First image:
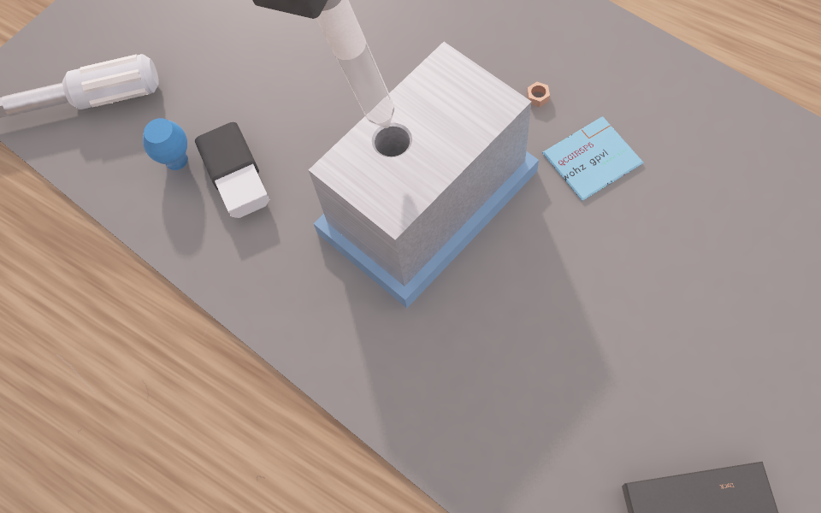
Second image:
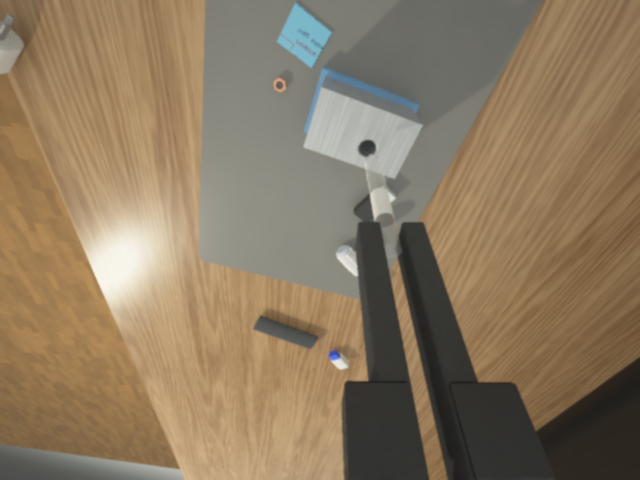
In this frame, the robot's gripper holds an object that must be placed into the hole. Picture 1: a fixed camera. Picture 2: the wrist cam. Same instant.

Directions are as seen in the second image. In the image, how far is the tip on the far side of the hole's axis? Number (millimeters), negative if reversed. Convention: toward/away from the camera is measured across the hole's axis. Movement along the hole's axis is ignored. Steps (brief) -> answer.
The second image: tip at (371, 155), hole at (367, 149)
The first image: tip at (386, 125), hole at (391, 140)
Let g be the gap along the axis, d the offset away from the second image's camera, and s the offset to the right in the second image
s ≈ 1.8 mm
In the second image it looks 5.2 mm out along the axis: 0.36 g + 0.93 d - 0.01 s = 5.2
In the first image it looks 5.8 mm out along the axis: 0.53 g + 0.29 d - 0.79 s = 5.8
Solving: g = 13.4 mm, d = 0.4 mm
Answer: 0.4
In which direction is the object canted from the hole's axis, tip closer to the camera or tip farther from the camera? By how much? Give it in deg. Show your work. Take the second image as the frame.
Tip at (371, 155)
50 mm back along its center line: (379, 196)
If it were straight, that would be at (375, 186)
The difference has a component of 10.8 px farther from the camera
At about 1.42 px/mm, that's 10.8 / 1.42 = 7.6 mm
Its rear end leans asin(7.6 / 50) = 9° that way, so its tip points closer to the camera
Answer: Closer, 9°
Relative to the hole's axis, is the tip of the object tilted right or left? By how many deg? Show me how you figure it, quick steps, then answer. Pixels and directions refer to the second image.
Tip at (371, 155)
50 mm back along its center line: (379, 196)
If it were straight, that would be at (375, 186)
The difference has a component of 2.9 px right
At about 1.64 px/mm, that's 2.9 / 1.64 = 1.8 mm
Its rear end leans asin(1.8 / 50) = 2° that way, so its tip points left
Answer: Left, 2°
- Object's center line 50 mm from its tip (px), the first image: (347, 42)
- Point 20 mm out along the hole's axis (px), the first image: (387, 111)
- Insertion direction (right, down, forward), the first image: [0.07, 0.41, 0.91]
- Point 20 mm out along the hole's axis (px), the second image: (368, 159)
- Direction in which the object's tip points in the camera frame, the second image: [0.01, -0.71, 0.70]
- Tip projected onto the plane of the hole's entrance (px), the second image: (370, 149)
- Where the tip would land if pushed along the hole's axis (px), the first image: (389, 143)
